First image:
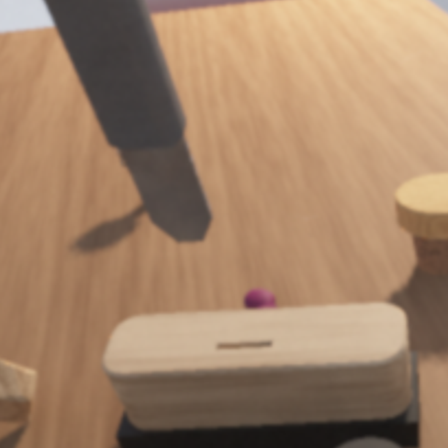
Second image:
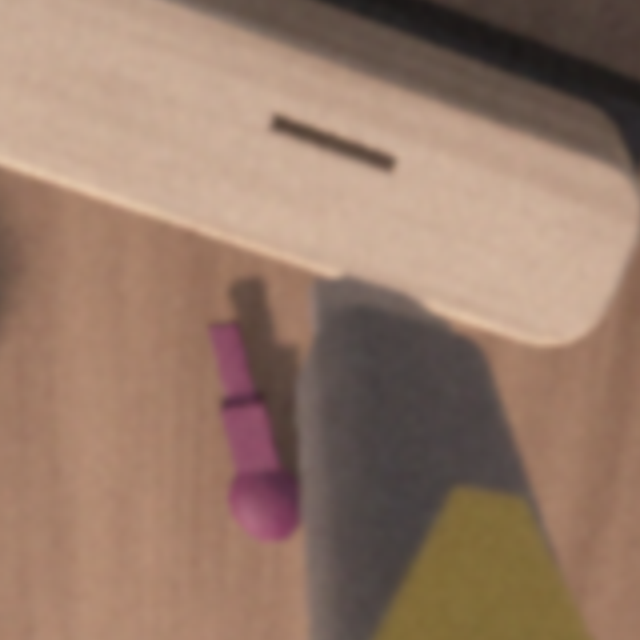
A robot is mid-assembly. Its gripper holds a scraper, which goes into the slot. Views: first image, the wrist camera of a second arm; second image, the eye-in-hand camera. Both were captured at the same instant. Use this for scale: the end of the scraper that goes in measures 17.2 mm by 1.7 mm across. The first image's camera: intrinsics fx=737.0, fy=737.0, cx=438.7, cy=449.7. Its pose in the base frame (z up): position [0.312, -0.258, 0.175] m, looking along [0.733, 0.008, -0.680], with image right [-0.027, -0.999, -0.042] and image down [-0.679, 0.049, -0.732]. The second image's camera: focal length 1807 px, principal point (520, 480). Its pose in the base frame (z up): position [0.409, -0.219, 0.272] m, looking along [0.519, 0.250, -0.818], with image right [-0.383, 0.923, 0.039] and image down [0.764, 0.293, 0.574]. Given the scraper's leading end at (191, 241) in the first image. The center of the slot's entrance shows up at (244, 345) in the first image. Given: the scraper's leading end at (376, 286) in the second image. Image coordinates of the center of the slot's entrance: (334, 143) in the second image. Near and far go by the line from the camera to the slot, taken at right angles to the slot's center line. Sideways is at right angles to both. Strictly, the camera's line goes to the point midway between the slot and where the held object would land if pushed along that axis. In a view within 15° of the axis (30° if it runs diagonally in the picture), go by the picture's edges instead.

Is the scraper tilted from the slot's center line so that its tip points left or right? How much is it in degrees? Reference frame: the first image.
Right, 2°

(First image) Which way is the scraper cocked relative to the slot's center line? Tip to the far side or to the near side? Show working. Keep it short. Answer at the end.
If it were straight, the scraper would be seen about 59° from end-on
It's seen about 53° from end-on
Its back end leans 59 - 53 = 6° to the near side, so its tip points to the far side
Answer: Far side

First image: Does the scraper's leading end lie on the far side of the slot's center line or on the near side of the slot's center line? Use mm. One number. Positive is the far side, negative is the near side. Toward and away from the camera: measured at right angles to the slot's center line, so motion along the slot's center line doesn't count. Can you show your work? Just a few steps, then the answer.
The first image: tip at (191, 241), slot at (244, 345)
The second image: tip at (376, 286), slot at (334, 143)
Let g be the gap along the axis, d the offset away from the first image's camera, and s the offset to the right in the first image
s ≈ -5.2 mm
In the first image it looks 32.4 mm out along the axis: 0.77 g + 0.63 d + 0.01 s = 32.4
In the second image it looks 17.1 mm out along the axis: 0.31 g + 0.95 d + 0.02 s = 17.1
Solving: g = 37.3 mm, d = 5.9 mm
Answer: +5.9

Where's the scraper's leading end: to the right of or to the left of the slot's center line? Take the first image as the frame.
Left

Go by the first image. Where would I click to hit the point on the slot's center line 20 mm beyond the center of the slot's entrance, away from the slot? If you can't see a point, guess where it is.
(228, 295)

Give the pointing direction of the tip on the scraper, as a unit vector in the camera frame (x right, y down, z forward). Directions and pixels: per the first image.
[0.04, 0.56, 0.83]

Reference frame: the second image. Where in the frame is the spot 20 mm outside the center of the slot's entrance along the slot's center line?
(334, 191)

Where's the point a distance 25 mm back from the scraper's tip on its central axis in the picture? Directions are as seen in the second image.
(389, 351)

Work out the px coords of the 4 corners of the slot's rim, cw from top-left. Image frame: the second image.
(275, 112), (399, 156), (392, 173), (269, 129)

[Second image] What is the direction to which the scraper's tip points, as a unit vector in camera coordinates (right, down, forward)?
[-0.13, -0.39, 0.91]

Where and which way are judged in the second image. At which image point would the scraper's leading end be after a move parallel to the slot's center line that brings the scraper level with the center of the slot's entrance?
(372, 185)

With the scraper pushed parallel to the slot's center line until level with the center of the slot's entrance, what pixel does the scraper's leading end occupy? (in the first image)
(224, 337)

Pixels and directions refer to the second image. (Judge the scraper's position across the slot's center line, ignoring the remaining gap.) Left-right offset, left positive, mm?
-5.1 mm

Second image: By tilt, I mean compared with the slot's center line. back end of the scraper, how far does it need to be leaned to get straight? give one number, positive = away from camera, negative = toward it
+6°

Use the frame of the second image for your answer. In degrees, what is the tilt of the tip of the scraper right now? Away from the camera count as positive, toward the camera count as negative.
+6°
